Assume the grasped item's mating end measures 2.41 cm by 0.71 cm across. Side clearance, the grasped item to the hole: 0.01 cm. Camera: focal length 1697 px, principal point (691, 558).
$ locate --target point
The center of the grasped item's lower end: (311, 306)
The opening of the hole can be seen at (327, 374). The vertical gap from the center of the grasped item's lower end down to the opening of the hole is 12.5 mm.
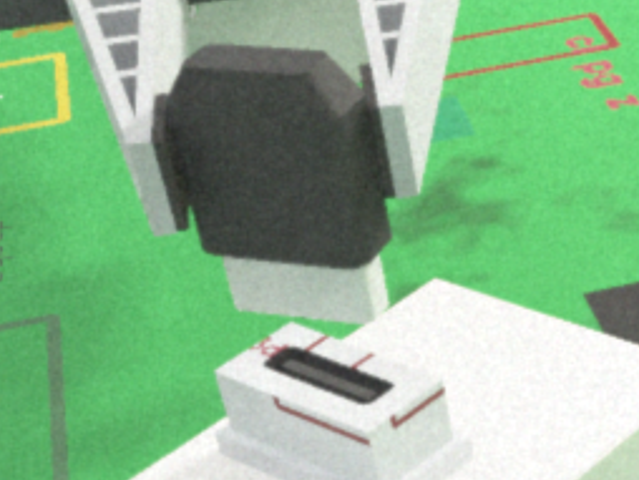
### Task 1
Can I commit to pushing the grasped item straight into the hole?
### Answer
No. Turn the grasped item 18° clockwise, as seen from its back end. Then slide it straight in.

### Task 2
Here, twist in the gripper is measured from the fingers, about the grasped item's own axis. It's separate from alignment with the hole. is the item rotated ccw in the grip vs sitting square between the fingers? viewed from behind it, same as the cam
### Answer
no

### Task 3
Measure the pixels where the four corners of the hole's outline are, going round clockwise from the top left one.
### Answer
(257, 365), (290, 343), (399, 384), (366, 407)

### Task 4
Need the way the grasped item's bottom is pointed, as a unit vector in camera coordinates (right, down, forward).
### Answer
[0.06, 0.77, 0.63]

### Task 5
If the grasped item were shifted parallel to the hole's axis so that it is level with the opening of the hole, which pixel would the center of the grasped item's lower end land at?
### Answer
(327, 374)

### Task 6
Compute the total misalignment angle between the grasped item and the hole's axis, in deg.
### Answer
0°
